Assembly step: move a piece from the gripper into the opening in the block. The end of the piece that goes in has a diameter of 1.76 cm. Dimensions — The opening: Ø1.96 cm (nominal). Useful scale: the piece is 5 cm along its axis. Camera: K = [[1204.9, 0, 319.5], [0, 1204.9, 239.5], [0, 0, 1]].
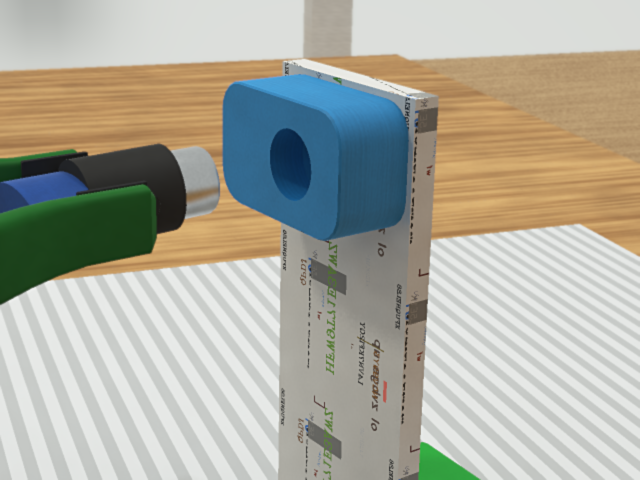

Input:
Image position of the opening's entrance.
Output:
(290, 164)
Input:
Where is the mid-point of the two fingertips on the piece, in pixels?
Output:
(116, 197)
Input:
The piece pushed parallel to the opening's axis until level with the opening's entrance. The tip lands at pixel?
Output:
(290, 165)
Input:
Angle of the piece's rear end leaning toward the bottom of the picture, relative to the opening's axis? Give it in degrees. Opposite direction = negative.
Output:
2
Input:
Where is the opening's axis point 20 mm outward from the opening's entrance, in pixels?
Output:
(226, 175)
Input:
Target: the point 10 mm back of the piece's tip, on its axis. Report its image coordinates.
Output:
(168, 186)
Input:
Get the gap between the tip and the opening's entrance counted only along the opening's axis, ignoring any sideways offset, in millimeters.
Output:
26.7
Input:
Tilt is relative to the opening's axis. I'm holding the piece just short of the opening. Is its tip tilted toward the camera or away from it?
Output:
Toward the camera.
